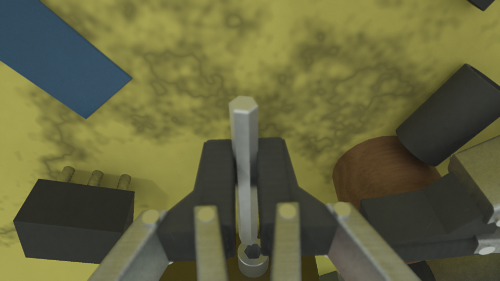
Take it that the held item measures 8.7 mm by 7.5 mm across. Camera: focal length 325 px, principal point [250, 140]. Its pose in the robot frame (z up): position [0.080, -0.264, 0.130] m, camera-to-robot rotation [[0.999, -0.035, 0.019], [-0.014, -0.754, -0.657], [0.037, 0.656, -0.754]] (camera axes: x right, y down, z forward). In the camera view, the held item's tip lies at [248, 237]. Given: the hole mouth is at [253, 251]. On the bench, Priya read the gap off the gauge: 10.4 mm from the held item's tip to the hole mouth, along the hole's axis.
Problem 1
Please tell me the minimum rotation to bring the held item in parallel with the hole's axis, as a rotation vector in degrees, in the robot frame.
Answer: [-5, 0, 0]
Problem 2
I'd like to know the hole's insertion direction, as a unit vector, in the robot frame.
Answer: [0.00, -1.00, 0.00]
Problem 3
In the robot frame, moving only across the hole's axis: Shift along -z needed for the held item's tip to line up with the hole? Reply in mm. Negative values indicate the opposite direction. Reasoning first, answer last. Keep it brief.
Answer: Move right ≈ 2.3 mm, along [1.00, 0.00, 0.02]
Move to the far side ≈ -0.8 mm, along [0.02, 0.00, -1.00]
z: 2.3 × 0.02 + -0.8 × -1.0 = 0.8 mm
Final answer: -0.8
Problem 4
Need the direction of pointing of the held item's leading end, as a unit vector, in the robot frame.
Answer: [0.00, -1.00, -0.08]
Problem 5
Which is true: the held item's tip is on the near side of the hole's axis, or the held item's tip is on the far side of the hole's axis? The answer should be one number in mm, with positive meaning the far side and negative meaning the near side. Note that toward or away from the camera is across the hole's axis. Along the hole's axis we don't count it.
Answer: 0.8
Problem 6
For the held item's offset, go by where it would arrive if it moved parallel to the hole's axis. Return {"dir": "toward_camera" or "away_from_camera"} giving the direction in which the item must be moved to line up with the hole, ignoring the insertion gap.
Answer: {"dir": "toward_camera"}
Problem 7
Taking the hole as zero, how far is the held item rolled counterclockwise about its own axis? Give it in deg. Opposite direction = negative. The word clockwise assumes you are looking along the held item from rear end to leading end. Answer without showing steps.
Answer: -12
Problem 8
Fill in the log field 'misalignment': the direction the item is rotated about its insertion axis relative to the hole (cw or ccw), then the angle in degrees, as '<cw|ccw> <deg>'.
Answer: cw 12
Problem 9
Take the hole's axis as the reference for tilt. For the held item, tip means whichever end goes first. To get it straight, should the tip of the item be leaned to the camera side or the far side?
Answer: Lean it 5° to the camera side.
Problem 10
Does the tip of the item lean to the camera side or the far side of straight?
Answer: It leans to the far side, by 5°.
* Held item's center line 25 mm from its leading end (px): [247, 208]
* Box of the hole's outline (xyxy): [244, 243, 262, 258]
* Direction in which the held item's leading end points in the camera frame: [0.01, 0.70, 0.72]
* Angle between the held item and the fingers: 90 deg
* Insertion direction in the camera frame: [0.01, 0.75, 0.66]
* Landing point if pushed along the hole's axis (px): [248, 249]
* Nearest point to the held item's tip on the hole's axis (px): [253, 239]
